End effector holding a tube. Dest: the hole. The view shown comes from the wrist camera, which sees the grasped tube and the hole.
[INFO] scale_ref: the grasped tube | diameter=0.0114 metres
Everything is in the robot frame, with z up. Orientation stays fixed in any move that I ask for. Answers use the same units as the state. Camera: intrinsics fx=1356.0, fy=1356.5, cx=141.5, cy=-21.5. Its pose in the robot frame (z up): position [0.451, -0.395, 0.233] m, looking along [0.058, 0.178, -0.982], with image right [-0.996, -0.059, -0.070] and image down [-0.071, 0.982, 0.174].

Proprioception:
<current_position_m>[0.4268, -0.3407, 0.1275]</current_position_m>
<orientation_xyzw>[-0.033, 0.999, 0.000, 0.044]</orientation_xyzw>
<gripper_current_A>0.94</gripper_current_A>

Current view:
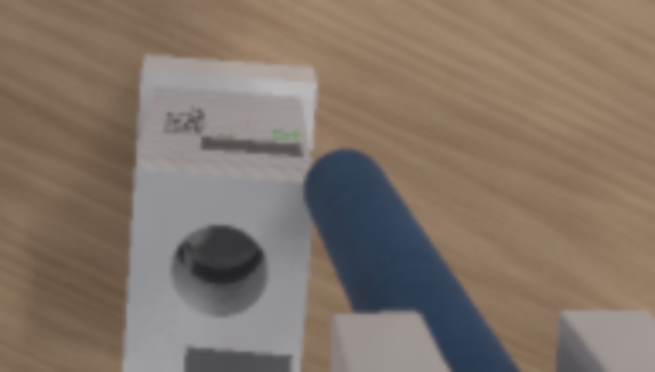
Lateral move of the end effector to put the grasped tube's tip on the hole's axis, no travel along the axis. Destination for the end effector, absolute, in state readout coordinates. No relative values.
[0.4428, -0.3274, 0.1275]
